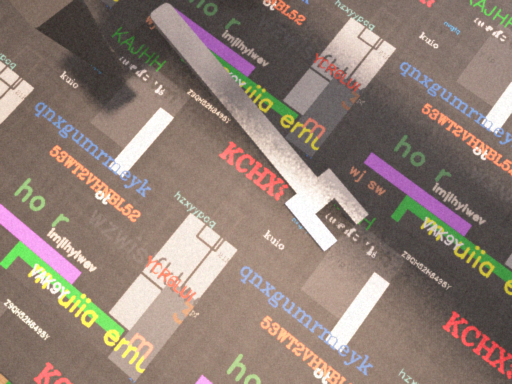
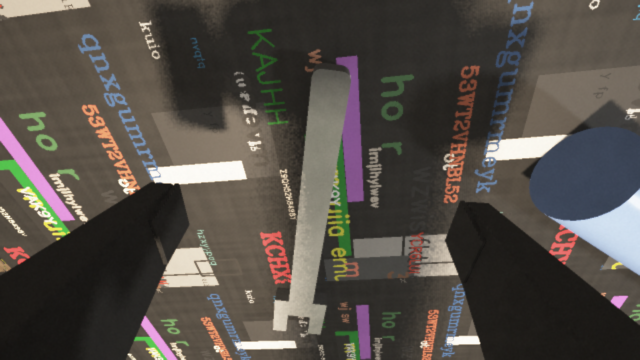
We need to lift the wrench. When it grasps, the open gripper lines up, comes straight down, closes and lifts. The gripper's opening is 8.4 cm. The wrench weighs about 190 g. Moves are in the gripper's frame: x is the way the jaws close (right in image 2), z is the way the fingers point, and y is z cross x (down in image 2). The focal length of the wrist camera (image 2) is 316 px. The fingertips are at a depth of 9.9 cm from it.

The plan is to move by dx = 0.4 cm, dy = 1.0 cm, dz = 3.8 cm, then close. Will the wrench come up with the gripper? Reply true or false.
false

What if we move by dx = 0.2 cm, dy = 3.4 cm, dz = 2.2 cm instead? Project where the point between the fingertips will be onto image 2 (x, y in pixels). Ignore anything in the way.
(321, 239)

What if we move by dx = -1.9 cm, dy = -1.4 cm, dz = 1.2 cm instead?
(263, 151)
